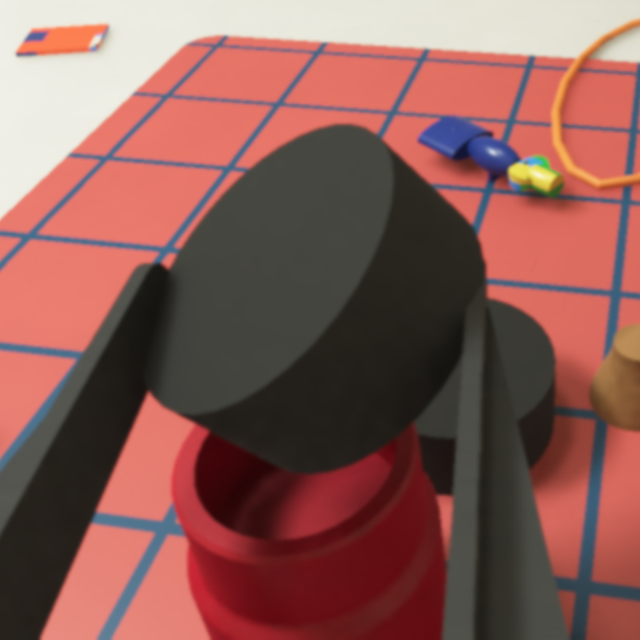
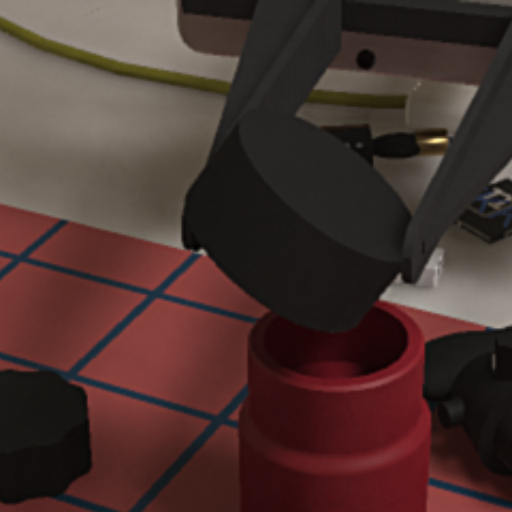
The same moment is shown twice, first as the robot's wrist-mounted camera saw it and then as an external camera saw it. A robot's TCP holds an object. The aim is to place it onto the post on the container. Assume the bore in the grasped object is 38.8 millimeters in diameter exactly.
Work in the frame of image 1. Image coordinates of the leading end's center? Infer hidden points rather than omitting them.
[361, 327]
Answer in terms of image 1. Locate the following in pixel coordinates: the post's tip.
[296, 452]
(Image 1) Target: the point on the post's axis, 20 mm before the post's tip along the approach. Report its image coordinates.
[273, 360]
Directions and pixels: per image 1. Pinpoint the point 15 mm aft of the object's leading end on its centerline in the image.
[287, 275]
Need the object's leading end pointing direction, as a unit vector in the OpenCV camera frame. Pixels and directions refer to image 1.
[0.55, 0.54, 0.64]
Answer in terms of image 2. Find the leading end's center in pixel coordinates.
[274, 255]
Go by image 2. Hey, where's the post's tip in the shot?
[335, 338]
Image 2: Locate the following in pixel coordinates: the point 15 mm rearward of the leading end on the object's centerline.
[317, 200]
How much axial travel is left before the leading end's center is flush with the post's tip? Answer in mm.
20.9 mm
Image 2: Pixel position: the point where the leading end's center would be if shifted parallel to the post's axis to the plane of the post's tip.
[274, 342]
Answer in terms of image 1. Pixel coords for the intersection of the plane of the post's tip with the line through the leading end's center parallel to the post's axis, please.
[377, 424]
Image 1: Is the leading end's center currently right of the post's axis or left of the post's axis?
right
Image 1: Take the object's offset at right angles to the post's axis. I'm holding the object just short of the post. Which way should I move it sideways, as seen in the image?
Left.
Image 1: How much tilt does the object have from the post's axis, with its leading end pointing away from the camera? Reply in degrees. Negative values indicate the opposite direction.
0.4
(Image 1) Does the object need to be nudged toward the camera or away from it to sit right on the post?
Toward it
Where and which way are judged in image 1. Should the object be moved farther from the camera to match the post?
No
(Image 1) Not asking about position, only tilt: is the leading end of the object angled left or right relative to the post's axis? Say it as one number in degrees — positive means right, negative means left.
34.9
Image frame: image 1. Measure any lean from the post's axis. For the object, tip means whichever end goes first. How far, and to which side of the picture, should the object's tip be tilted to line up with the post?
34.9° to the left
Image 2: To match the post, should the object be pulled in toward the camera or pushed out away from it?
Pushed out
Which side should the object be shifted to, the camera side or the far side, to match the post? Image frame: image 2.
The far side, 1.7 mm.
